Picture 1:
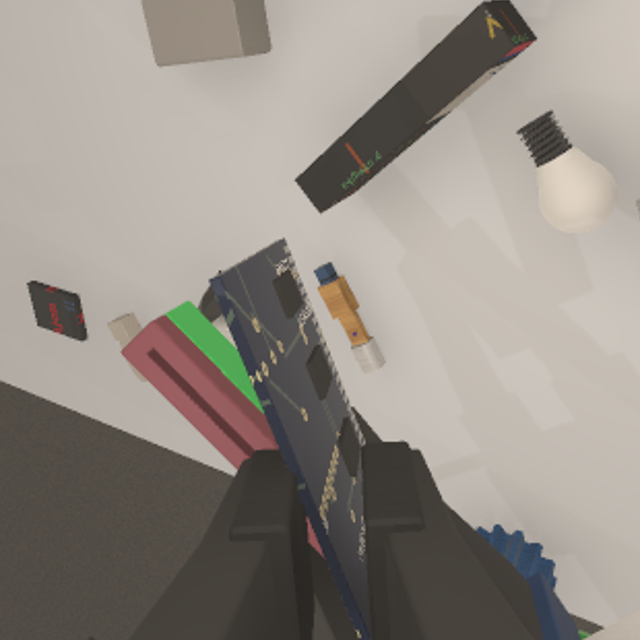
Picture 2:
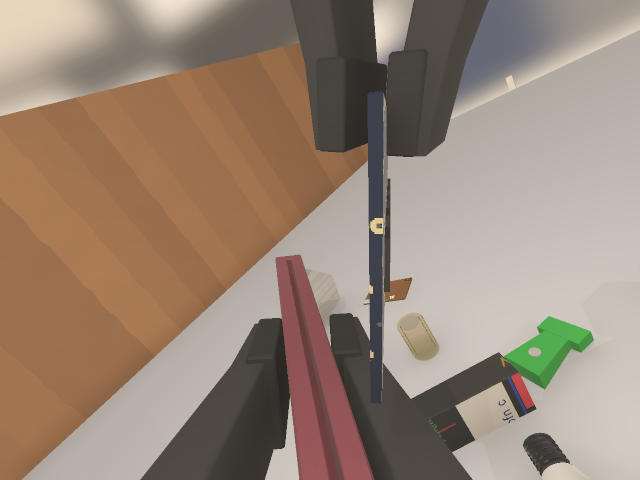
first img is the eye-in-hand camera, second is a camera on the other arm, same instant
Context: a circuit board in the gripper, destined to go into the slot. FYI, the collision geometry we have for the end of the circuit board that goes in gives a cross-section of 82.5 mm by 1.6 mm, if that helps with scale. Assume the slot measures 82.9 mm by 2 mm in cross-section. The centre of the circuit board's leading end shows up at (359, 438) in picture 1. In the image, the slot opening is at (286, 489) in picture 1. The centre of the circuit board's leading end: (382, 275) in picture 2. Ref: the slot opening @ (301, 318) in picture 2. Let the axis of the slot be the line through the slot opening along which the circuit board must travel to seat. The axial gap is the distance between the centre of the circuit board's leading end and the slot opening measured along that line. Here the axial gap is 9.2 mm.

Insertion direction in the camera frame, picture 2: [0.05, 0.94, 0.33]
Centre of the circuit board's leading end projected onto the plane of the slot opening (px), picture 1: (362, 420)
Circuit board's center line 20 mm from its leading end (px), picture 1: (351, 490)
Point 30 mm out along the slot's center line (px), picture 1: (255, 577)
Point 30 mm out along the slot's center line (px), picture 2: (293, 209)
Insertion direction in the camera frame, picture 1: [0.07, -0.17, 0.98]

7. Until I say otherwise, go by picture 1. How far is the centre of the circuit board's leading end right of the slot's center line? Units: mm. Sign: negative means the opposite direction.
+11.7

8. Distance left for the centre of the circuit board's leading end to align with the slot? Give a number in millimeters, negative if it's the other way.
+11.7
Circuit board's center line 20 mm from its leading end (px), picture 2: (383, 203)

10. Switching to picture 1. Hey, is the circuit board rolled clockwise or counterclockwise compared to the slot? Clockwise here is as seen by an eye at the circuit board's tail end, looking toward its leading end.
Clockwise

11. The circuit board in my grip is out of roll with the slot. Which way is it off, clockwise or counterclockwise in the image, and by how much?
Clockwise, by 23°.

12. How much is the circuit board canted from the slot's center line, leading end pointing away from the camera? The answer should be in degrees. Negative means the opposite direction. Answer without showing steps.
-1

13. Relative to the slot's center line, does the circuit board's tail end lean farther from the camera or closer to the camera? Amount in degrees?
1 deg farther

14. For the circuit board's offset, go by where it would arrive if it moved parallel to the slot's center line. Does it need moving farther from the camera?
Yes.

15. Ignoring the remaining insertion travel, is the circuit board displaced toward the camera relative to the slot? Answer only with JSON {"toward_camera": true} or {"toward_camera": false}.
{"toward_camera": true}

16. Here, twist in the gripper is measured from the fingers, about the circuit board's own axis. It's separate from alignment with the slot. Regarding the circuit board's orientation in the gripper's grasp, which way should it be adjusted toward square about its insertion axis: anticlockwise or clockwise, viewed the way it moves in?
Clockwise

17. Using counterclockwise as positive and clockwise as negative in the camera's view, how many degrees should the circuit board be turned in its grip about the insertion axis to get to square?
-17°
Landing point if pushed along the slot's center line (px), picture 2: (381, 305)
